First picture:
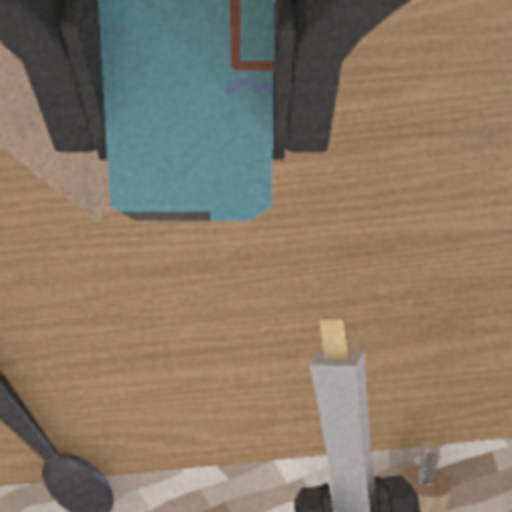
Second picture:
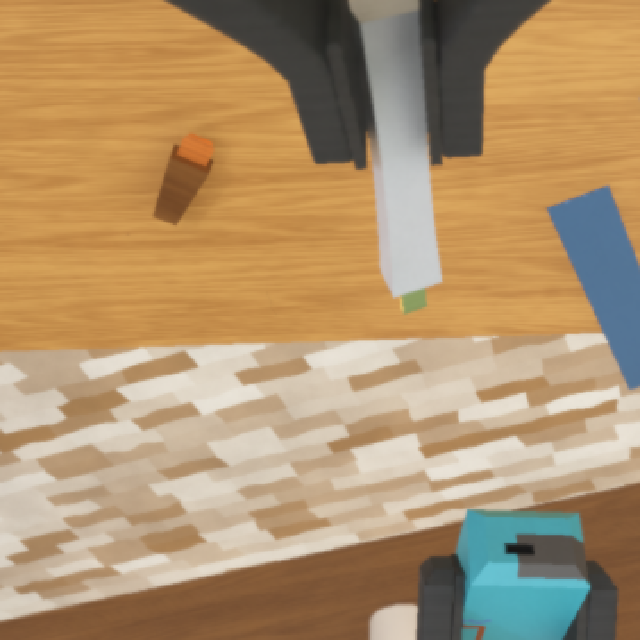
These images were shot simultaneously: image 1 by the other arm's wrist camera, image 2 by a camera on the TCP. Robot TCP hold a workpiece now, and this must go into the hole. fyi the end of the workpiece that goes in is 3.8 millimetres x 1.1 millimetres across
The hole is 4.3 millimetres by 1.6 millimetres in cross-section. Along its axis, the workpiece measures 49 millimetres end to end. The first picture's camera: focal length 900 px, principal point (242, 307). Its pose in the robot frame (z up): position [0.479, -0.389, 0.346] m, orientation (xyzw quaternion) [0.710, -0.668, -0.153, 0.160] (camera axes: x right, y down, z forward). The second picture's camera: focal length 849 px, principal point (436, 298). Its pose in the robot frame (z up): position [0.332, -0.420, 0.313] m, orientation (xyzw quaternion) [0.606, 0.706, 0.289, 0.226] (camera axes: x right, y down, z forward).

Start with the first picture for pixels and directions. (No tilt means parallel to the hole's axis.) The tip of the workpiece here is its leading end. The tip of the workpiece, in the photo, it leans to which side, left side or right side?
left

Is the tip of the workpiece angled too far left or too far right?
Too far left

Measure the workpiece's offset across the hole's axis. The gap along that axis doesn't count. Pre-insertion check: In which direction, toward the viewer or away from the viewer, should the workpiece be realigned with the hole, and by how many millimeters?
Toward the viewer, 27.0 mm

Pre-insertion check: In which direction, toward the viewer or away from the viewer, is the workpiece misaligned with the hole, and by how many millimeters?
Away from the viewer, 27.0 mm

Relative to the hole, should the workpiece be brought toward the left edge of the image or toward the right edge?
It should be brought toward the left edge.

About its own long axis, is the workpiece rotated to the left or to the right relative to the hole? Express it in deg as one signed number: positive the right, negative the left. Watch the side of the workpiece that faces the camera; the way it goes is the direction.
-20

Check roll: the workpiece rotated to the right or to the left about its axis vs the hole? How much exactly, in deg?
Left, 20°

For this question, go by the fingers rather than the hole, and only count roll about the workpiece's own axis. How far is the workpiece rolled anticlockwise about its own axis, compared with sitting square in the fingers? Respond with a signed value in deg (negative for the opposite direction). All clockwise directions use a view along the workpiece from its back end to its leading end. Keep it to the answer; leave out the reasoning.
20

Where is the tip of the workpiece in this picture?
(332, 318)

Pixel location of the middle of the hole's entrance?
(208, 215)

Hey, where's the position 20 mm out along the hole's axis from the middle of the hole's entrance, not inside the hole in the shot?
(210, 369)

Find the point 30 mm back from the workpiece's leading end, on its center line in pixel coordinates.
(352, 482)

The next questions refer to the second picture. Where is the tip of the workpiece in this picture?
(414, 308)

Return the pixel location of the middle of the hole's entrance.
(519, 549)

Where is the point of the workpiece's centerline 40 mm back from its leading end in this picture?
(391, 75)

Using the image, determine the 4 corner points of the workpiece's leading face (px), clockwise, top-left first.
(401, 309), (424, 302), (427, 307), (403, 314)

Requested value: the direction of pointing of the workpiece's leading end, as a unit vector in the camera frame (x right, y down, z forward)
[0.05, 0.68, 0.73]

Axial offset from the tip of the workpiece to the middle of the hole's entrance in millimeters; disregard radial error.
23.8 mm

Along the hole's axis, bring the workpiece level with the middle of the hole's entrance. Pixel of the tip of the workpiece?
(402, 402)

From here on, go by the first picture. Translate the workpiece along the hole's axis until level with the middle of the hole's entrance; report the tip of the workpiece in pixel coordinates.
(338, 166)

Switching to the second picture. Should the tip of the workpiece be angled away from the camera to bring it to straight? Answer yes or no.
no

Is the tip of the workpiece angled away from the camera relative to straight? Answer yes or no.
yes
